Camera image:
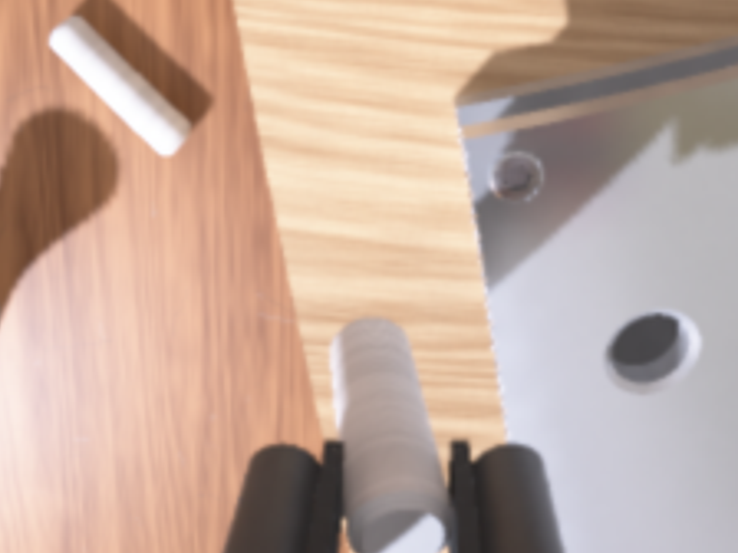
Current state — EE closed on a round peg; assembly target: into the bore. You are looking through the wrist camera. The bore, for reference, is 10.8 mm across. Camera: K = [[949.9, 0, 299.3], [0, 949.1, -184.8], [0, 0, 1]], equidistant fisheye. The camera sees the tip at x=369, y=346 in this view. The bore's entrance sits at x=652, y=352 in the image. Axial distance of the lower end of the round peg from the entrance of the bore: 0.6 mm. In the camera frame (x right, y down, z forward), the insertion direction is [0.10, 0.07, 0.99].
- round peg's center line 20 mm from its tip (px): x=383, y=430
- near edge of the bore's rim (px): x=646, y=319
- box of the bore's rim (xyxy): [612, 317, 691, 387]
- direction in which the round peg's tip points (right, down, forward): [-0.01, 0.06, 1.00]
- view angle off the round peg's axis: 29°
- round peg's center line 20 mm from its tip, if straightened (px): x=362, y=428
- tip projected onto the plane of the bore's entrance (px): x=369, y=344
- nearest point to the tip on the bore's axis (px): x=653, y=354
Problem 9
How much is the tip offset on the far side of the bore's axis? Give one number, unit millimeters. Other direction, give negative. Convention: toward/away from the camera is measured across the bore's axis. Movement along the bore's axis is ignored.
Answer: -12
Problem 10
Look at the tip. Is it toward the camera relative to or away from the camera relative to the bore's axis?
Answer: toward
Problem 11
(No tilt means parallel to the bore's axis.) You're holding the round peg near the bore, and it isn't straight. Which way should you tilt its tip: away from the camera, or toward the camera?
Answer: away
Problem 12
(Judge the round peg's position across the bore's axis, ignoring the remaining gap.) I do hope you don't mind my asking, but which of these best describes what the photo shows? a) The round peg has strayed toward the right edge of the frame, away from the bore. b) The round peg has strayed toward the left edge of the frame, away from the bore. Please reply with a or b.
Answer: b
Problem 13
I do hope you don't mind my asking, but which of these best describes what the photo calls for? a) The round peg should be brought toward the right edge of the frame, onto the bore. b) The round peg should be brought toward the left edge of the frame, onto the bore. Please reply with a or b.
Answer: a
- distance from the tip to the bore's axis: 37 mm
